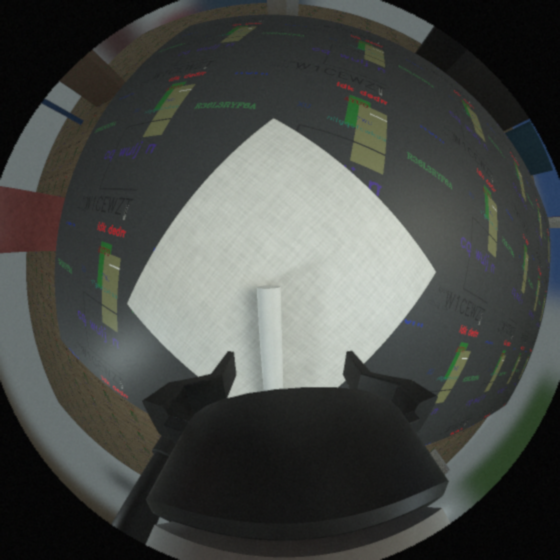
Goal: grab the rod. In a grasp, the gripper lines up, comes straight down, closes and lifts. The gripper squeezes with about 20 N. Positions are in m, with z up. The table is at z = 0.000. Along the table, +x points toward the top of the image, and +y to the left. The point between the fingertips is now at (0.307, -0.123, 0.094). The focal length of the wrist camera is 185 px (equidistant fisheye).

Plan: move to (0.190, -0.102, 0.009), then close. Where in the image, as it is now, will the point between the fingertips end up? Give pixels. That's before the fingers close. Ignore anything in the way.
(270, 402)

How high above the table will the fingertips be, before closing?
0.009 m

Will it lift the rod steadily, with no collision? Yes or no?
No
